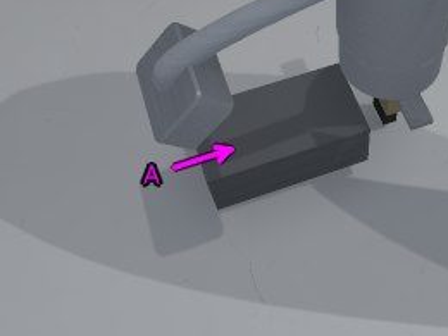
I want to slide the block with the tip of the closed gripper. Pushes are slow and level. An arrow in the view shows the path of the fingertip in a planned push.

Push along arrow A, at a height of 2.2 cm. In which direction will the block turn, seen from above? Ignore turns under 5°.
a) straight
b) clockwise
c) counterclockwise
a
